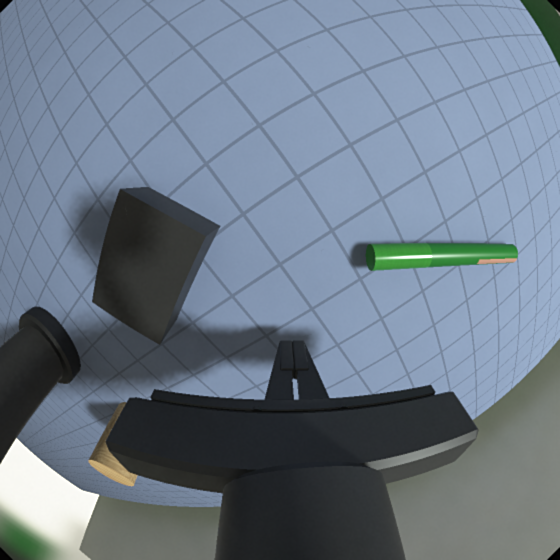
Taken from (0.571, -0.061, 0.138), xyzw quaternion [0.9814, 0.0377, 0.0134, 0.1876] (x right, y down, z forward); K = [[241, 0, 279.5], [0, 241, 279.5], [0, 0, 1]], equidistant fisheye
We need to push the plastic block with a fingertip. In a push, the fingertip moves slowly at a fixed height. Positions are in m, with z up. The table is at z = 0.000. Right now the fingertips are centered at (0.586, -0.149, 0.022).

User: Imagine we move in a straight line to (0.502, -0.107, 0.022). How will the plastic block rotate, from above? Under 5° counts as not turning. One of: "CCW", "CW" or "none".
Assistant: none
